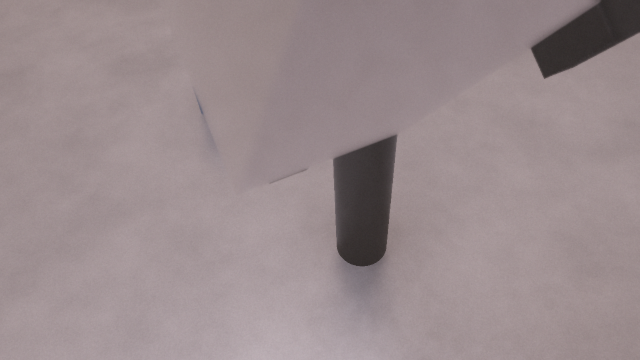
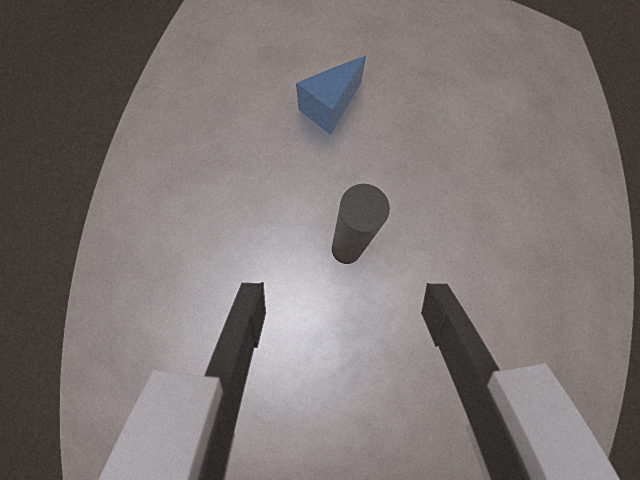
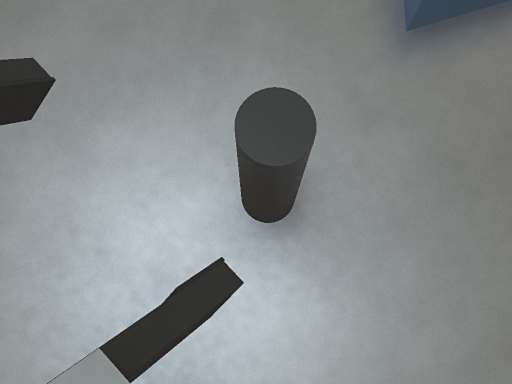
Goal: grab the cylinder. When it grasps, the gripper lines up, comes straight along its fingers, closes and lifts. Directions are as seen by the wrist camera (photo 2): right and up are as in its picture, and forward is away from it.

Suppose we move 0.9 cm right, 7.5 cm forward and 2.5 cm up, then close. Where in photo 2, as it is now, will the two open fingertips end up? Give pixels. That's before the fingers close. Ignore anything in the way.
(300, 235) and (400, 236)

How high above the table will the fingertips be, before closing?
5.9 cm

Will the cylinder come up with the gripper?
Yes.
